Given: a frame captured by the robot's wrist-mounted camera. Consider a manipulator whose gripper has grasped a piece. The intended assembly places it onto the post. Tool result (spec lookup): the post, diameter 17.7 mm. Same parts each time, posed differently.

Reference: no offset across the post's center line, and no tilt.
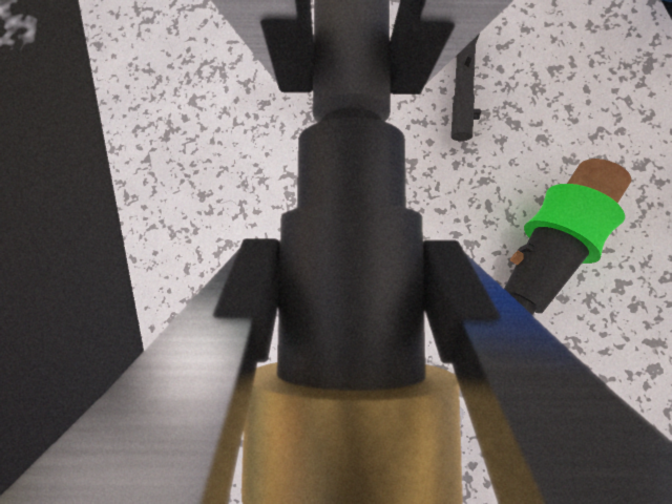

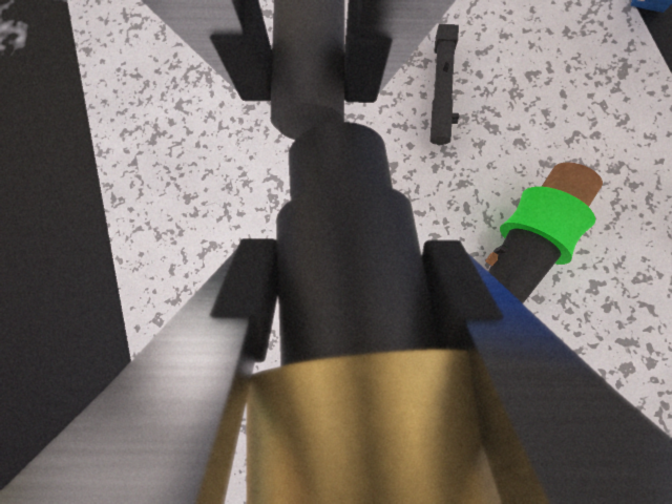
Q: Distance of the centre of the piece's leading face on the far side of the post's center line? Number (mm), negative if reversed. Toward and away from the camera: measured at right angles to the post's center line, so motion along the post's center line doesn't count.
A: 2.9

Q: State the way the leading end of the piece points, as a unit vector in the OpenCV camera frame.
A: [-0.09, -0.92, 0.39]

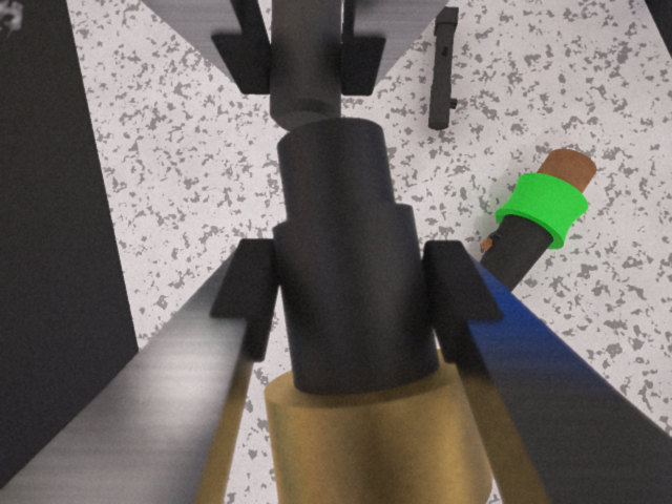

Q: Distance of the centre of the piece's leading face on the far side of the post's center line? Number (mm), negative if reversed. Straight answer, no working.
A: -9.2

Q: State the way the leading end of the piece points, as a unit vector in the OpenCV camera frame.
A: [-0.15, -0.99, 0.08]
